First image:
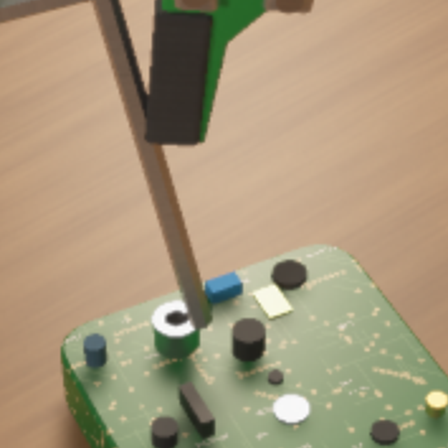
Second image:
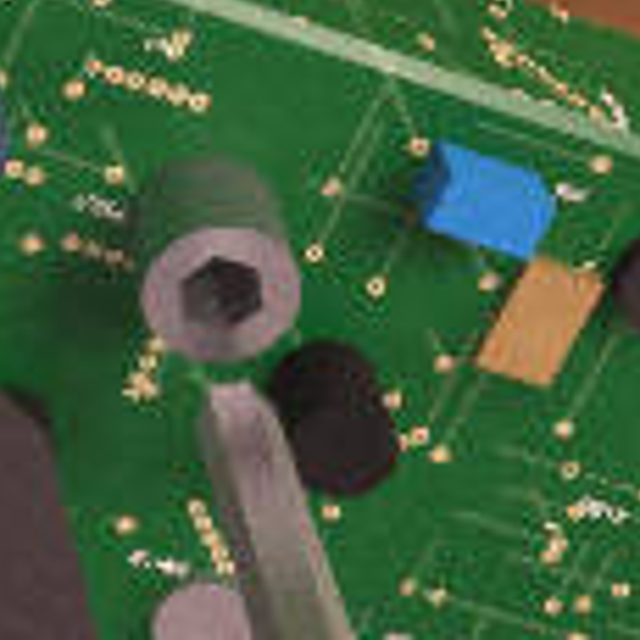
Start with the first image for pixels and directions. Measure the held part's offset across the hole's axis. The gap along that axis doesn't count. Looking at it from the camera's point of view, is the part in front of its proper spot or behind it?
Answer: front
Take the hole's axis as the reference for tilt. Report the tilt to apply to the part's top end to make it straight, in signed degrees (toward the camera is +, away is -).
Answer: +8.9°
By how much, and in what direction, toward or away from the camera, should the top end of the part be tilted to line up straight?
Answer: 8.9° toward the camera
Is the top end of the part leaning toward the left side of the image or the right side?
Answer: Left side
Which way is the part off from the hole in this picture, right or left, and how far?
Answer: Right, 5 mm
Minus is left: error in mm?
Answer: 5 mm
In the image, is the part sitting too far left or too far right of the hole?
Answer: Right
